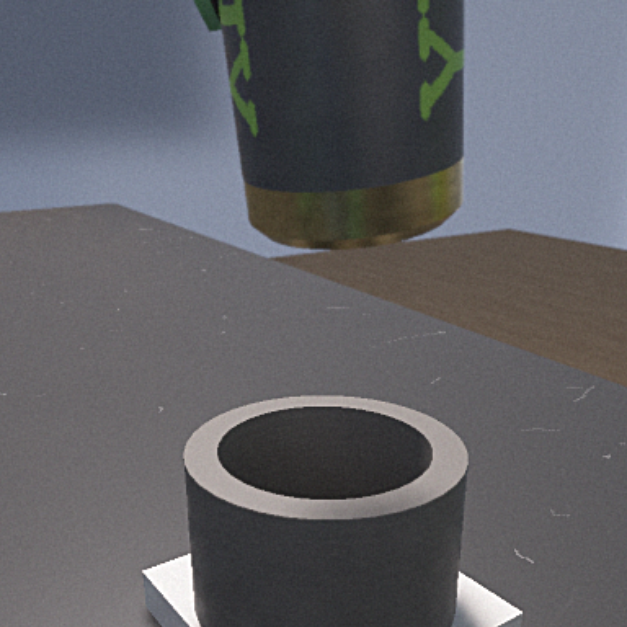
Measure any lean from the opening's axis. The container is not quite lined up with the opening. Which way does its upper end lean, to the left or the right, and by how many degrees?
To the left, 5°
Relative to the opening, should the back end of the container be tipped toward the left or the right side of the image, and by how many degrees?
Toward the right side, 5 degrees
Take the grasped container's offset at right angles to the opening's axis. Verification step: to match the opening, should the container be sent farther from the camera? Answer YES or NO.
YES
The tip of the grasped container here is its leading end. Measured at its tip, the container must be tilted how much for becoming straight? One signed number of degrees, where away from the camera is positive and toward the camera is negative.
-8°
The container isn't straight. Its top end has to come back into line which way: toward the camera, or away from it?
away
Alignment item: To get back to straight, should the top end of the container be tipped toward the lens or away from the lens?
The top end should be tipped 8° away from the lens.
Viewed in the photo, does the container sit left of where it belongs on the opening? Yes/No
No
